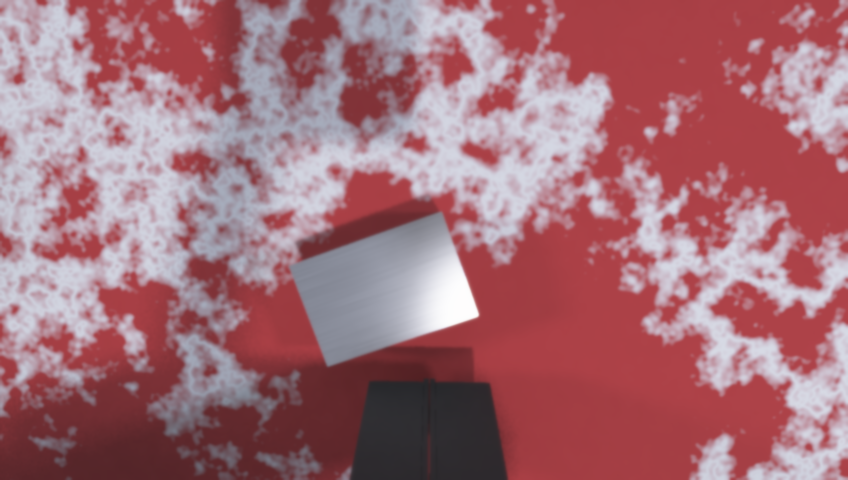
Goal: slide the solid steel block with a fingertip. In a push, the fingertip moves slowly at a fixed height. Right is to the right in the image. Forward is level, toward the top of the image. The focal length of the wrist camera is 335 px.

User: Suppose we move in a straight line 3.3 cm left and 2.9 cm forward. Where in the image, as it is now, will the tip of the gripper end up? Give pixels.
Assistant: [301, 296]

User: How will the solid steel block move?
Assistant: It slides, and turns clockwise by about 30° (seen from above).
